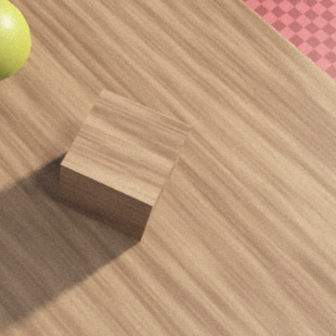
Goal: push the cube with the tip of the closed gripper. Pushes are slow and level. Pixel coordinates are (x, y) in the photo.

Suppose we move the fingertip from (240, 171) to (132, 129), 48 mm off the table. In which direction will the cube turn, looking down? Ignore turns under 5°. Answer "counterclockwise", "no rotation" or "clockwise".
counterclockwise
